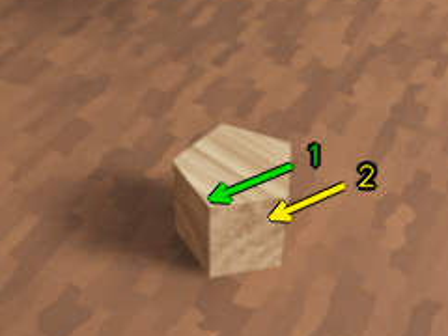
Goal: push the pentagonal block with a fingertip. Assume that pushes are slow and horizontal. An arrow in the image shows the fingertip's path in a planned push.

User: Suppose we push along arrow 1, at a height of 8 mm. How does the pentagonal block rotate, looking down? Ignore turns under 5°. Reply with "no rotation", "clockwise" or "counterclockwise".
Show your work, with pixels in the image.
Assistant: The push goes from (289, 166) to (212, 198).
In the image, it goes mostly left.
The center of mass is at (235, 201). Projected to the push's height, it's at (234, 223).
The push's line passes above the center of mass.
Pushing left, above the center of mass, turns it counterclockwise.
Answer: counterclockwise
